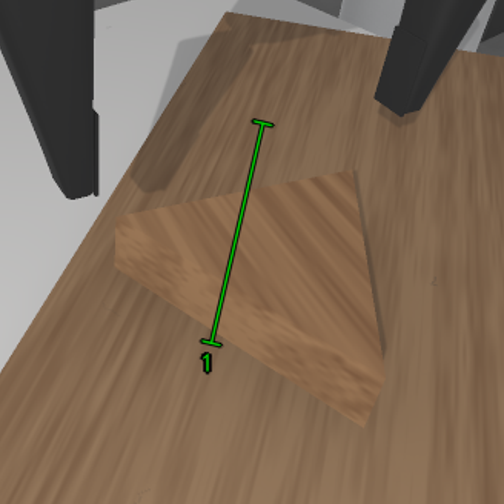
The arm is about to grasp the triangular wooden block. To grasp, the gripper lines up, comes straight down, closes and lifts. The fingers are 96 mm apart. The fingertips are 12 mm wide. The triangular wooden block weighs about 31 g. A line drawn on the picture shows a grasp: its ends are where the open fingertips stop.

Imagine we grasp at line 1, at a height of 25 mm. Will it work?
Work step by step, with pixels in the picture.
Open fingertips: (211, 343) and (262, 123)
Way in: clear.
Between the pads: nothing. They close 6 mm short of it.
Answer: No
